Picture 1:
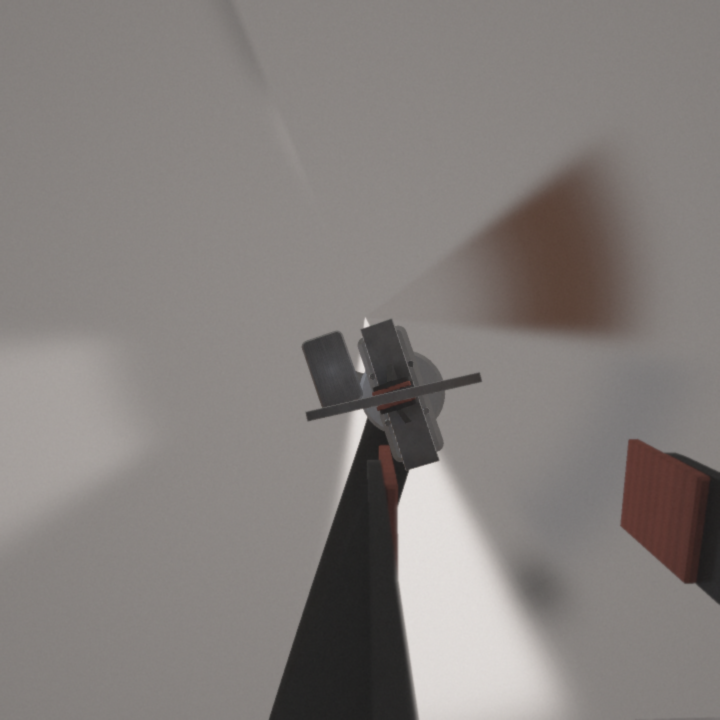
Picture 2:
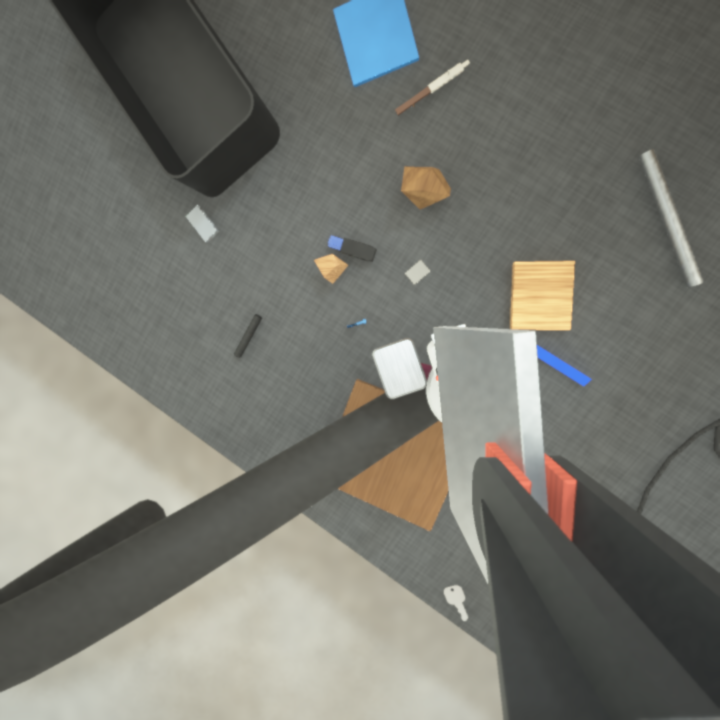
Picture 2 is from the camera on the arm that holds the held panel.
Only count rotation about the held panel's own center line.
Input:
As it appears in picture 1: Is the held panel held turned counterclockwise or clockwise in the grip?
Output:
Clockwise

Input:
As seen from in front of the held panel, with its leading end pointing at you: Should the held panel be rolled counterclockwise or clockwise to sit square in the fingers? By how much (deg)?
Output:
5 degrees counterclockwise

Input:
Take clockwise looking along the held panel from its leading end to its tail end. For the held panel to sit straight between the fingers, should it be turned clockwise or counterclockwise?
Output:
Counterclockwise
